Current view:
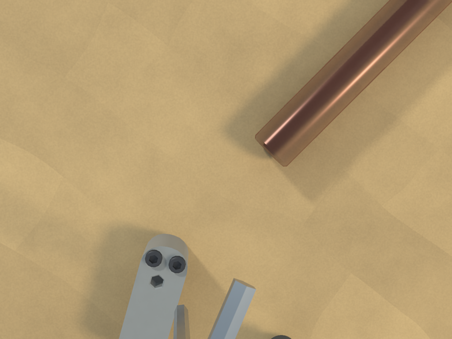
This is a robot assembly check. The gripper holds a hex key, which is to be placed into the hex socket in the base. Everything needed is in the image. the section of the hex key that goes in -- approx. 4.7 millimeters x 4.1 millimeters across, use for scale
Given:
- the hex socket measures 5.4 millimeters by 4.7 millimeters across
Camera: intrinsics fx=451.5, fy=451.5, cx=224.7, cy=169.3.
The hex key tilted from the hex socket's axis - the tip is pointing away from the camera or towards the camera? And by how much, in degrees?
10.3° away
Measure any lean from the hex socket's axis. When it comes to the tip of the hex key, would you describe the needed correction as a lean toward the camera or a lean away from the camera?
Toward
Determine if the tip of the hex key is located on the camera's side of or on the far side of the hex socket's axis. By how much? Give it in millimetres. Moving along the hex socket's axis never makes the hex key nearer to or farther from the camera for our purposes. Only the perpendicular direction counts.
0.5 mm to the far side
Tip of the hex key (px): (181, 310)
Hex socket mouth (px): (156, 282)
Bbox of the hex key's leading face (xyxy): [174, 304, 187, 316]
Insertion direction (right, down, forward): [-0.06, -0.13, 0.99]
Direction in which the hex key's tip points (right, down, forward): [-0.10, 0.05, 0.99]
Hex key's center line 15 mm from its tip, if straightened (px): (179, 331)
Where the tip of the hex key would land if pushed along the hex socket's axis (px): (183, 287)
